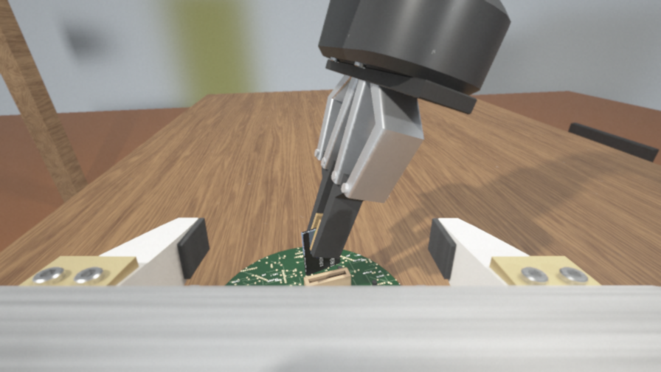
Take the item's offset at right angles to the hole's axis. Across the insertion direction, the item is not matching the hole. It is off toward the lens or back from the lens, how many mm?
Toward the lens, 4.2 mm.

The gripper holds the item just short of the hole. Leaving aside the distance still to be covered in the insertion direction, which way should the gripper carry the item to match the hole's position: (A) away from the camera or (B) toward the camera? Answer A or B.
A

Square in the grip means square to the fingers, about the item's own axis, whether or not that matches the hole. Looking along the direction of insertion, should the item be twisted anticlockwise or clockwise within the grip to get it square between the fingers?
clockwise

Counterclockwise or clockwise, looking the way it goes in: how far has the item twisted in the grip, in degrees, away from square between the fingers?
counterclockwise, 10 degrees

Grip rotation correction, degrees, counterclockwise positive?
-10°

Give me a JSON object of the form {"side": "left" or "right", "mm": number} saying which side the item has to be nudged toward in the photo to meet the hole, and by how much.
{"side": "right", "mm": 2.5}

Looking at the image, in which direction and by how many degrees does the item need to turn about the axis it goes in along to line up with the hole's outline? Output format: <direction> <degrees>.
clockwise 10

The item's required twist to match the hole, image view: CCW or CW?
CW
